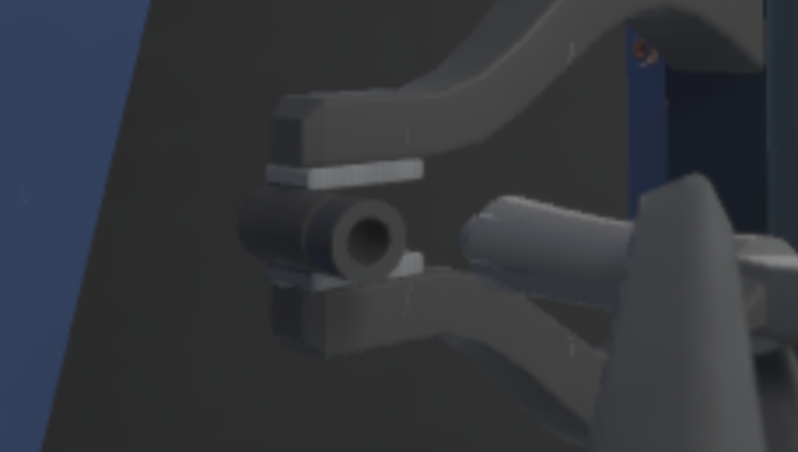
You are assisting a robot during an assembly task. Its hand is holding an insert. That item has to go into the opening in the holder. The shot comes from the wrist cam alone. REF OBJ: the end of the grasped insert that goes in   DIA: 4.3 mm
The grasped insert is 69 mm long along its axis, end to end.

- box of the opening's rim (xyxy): [348, 218, 390, 265]
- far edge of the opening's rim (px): [390, 245]
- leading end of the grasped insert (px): [478, 238]
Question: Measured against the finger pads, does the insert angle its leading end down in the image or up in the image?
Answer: up
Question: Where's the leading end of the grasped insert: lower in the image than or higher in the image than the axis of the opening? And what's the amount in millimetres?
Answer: 2.3 mm higher
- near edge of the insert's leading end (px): [458, 234]
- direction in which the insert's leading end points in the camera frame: [-0.66, 0.02, 0.75]
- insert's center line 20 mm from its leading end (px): [615, 265]
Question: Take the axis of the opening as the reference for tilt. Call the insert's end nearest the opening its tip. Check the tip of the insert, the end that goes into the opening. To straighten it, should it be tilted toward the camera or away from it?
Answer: Away from it
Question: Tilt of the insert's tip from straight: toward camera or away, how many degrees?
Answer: Toward, 2°
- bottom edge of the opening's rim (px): [364, 265]
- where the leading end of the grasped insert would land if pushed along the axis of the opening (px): [354, 216]
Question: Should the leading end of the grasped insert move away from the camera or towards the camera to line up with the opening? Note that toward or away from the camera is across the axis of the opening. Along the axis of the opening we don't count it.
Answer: away
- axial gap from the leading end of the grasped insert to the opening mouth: 23.6 mm
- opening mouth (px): [369, 242]
